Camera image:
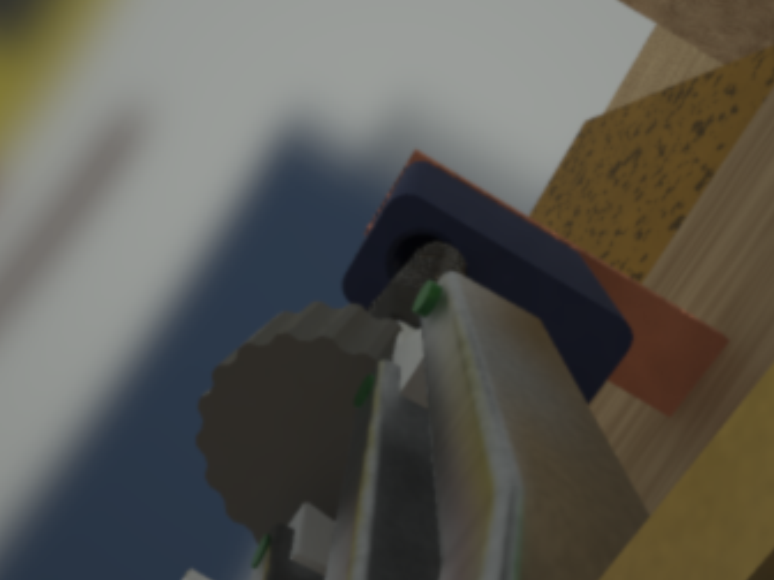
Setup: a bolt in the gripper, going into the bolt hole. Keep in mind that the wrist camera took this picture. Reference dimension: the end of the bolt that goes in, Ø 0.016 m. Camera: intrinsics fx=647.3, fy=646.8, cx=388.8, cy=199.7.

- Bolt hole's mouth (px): [422, 264]
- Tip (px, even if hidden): [439, 269]
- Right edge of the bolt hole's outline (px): [452, 268]
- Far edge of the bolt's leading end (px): [436, 294]
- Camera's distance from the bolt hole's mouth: 18.0 cm
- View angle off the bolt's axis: 21°
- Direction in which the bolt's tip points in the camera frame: [0.28, -0.20, 0.94]
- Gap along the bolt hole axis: 1.5 mm
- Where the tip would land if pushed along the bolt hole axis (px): [439, 267]
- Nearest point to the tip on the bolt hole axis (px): [422, 265]
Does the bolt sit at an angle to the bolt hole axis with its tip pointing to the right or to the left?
Right
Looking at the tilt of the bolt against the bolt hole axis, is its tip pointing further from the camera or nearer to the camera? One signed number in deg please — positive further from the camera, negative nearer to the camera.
-2
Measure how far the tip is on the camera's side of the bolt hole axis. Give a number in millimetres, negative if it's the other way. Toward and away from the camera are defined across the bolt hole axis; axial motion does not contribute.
-0.4
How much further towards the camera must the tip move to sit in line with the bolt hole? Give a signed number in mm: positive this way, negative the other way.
0.4
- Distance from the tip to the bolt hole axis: 4.9 mm
